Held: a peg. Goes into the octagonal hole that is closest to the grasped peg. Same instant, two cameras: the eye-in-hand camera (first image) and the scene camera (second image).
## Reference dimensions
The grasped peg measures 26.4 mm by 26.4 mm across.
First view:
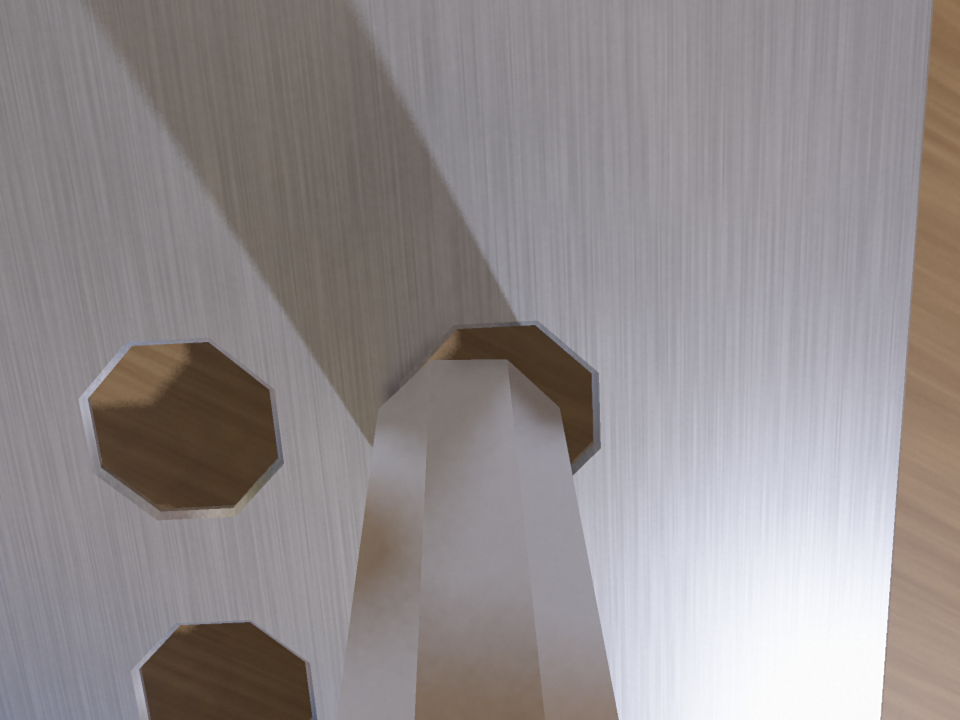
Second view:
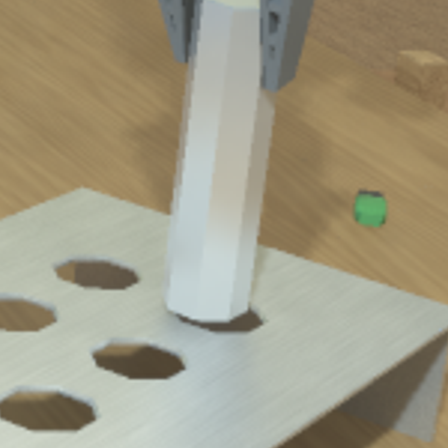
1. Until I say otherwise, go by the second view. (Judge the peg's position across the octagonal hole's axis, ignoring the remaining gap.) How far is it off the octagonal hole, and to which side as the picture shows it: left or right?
5.4 mm to the left
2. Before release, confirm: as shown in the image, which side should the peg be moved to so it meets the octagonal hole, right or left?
Right
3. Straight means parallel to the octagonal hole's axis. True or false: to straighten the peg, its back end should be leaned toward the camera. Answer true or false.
false
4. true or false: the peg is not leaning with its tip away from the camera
false
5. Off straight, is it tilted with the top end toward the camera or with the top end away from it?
Top toward
